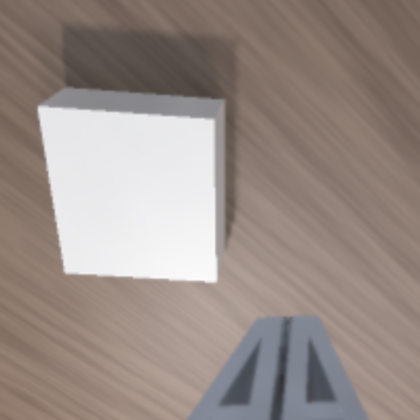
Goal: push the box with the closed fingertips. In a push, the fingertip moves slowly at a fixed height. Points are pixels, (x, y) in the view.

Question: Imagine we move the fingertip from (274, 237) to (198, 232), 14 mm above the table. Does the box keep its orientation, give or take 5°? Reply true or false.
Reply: false
